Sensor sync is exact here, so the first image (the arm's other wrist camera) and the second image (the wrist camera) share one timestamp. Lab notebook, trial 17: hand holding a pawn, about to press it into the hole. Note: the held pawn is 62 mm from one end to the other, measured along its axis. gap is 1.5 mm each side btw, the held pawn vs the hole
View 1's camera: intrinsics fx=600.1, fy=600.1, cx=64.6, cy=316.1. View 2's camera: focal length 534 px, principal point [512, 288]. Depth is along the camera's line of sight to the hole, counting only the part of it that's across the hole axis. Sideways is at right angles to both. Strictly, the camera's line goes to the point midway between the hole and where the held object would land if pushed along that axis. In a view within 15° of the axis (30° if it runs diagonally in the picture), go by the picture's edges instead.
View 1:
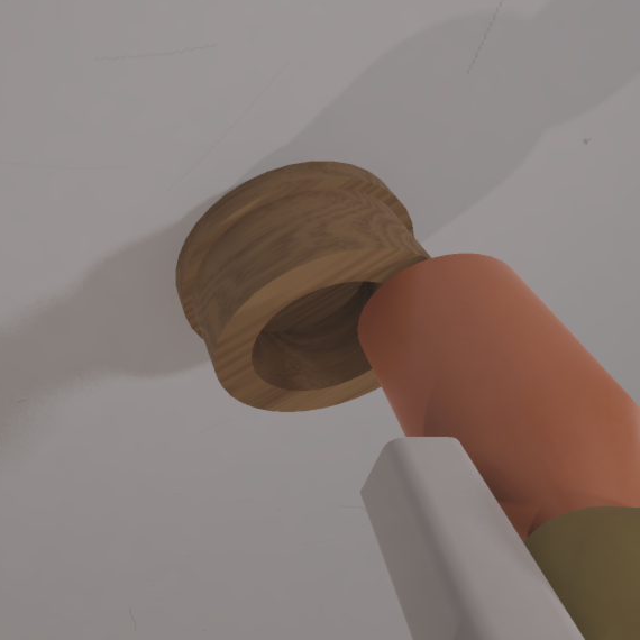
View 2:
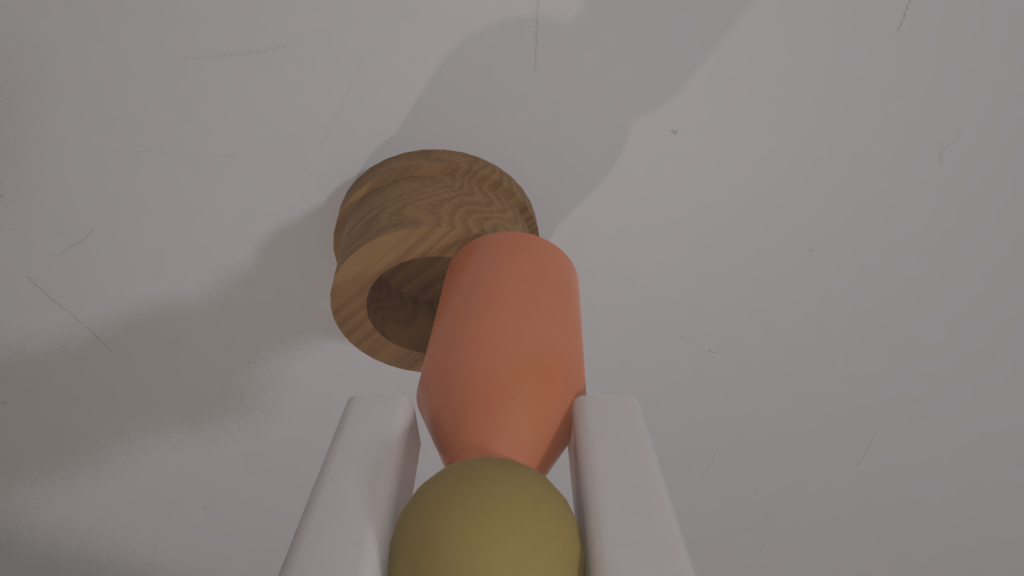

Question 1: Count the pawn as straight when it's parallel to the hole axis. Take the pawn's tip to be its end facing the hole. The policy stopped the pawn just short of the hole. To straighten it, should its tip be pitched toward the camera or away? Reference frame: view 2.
Its tip should be pitched toward the camera.
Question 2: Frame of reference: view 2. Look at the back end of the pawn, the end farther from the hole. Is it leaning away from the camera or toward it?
Toward it
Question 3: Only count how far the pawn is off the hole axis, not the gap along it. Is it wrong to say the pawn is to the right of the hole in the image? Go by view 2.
No
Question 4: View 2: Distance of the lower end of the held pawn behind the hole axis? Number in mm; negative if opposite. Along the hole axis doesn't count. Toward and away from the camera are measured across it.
-8
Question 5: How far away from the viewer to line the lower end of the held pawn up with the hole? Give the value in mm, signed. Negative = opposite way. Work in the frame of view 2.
8
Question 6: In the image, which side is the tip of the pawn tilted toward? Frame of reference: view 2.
Right
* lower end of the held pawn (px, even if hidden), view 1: [436, 314]
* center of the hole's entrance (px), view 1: [329, 340]
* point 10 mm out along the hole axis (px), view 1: [353, 383]
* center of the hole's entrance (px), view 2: [438, 309]
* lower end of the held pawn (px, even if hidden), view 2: [512, 286]
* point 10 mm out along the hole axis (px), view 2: [437, 347]
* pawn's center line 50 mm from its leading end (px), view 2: [487, 554]
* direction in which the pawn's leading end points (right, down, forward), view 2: [0.06, -0.63, 0.78]
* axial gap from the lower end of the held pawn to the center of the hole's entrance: 3 mm
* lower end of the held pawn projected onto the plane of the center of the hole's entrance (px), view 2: [511, 276]
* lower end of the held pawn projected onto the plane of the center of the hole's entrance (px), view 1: [427, 303]
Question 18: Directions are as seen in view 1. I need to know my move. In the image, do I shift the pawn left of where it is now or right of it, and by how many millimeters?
Left of it, 16 mm
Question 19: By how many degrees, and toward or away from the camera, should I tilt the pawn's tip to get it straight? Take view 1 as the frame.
9 degrees, toward the camera.
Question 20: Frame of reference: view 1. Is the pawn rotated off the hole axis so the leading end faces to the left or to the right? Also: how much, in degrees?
right, 3°
